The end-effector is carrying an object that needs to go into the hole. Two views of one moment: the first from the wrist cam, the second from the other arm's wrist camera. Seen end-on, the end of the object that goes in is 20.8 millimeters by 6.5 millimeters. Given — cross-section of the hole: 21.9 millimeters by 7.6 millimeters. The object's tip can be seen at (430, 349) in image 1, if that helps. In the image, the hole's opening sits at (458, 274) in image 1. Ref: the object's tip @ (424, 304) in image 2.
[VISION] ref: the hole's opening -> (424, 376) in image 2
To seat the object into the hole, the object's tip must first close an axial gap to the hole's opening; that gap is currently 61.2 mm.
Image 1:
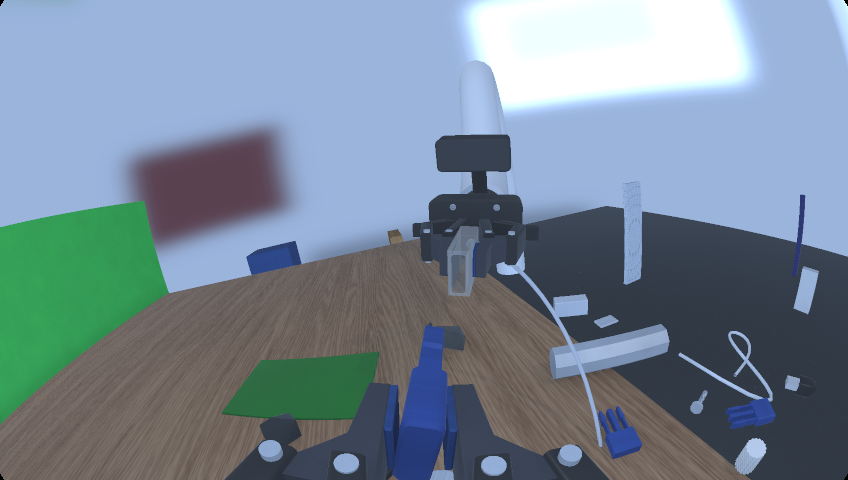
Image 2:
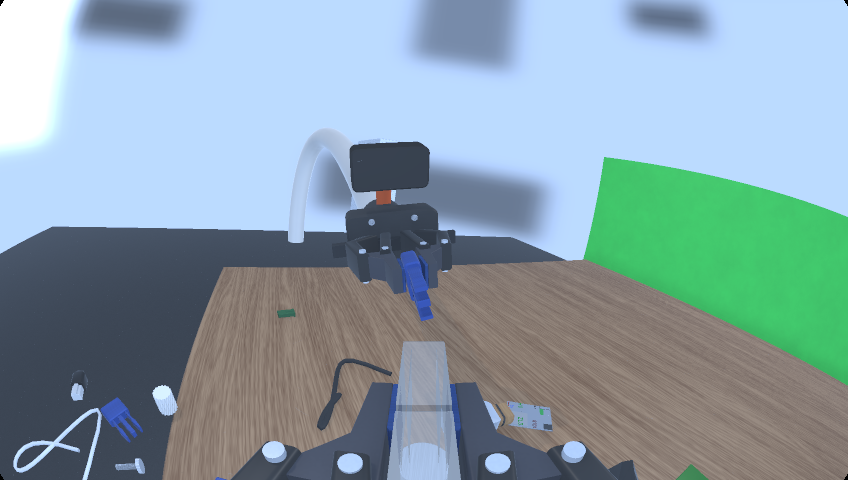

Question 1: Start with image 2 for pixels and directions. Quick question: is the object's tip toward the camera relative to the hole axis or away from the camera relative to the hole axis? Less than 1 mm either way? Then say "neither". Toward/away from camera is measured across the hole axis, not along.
away
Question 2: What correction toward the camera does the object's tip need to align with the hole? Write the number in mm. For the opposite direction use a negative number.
2
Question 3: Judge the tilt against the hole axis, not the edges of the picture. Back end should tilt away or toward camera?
away
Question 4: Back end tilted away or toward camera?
toward
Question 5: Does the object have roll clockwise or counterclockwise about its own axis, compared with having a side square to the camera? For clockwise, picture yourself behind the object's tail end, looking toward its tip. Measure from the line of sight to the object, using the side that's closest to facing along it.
counterclockwise
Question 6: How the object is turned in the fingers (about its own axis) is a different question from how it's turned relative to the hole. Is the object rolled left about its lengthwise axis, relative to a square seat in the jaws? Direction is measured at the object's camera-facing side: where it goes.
yes
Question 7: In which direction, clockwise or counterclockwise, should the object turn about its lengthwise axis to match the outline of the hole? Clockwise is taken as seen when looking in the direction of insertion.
counterclockwise
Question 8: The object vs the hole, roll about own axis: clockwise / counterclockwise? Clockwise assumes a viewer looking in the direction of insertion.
clockwise
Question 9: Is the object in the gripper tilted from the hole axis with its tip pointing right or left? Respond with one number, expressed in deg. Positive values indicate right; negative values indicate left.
10
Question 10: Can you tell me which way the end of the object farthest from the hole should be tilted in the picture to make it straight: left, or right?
Right
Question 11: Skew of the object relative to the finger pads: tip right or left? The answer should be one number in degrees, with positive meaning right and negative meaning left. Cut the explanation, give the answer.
-5
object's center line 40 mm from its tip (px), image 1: (419, 434)
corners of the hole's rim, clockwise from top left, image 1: (451, 254), (465, 255), (465, 293), (451, 292)
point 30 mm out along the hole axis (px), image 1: (447, 302)
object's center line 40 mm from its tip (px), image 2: (412, 273)
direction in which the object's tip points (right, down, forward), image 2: [0.18, 0.28, -0.94]
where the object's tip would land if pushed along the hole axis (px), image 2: (424, 381)
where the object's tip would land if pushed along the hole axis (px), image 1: (458, 278)
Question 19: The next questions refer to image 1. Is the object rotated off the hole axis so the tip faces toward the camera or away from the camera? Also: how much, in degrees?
away, 8°
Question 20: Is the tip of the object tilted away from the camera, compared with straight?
Yes
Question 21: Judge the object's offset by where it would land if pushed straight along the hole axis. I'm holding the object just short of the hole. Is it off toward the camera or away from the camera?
It's off away from the camera.
